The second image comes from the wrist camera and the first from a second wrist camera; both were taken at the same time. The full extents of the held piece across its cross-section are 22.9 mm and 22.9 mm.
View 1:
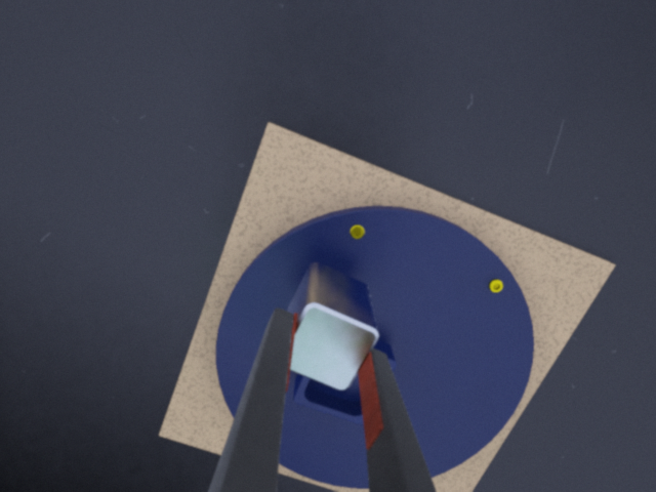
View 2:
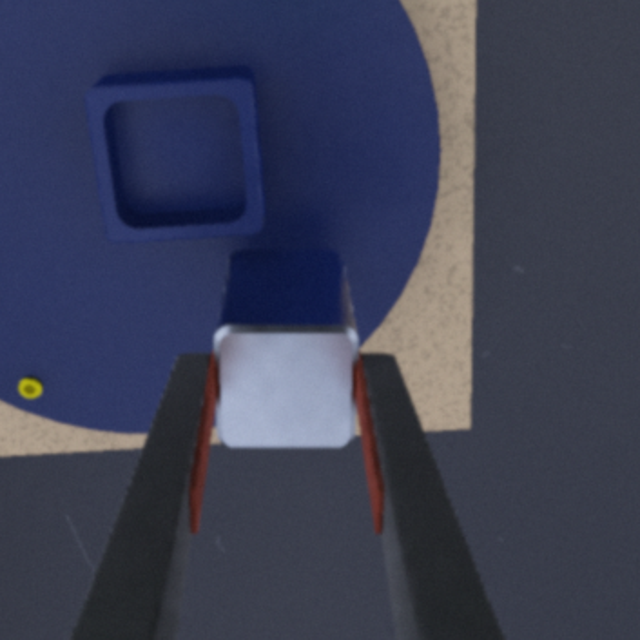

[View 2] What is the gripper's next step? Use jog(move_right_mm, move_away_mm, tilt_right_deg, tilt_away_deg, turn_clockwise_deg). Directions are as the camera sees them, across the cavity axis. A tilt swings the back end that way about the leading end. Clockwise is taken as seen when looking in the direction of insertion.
jog(-25.0, -24.8, 0, 1, -4)
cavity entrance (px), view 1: [344, 382]
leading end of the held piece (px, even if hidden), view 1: [327, 299]
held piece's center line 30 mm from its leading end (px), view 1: [328, 342]
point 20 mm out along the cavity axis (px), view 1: [346, 417]
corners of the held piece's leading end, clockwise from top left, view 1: [313, 261], [368, 286], [341, 334], [288, 311]
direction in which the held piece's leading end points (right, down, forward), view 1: [0.00, -0.33, 0.94]
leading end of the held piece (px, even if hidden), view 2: [285, 301]
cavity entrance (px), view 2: [176, 163]
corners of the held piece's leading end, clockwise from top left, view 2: [232, 252], [339, 252], [337, 347], [234, 347]
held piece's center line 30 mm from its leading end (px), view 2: [286, 378]
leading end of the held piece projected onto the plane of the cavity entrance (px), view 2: [285, 300]
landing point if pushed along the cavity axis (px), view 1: [327, 298]
